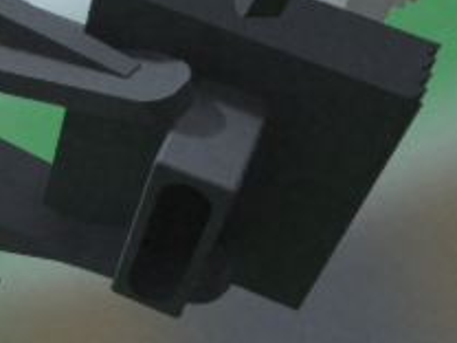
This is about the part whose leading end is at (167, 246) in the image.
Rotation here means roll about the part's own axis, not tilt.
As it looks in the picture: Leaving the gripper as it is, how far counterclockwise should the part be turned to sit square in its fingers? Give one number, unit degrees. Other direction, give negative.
25
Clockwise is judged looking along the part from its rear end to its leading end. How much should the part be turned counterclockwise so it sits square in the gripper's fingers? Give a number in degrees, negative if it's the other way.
-25
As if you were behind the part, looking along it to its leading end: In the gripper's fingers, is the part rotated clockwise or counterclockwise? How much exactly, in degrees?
counterclockwise, 25°
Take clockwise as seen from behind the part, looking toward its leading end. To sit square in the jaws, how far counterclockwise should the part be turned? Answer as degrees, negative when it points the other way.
-25
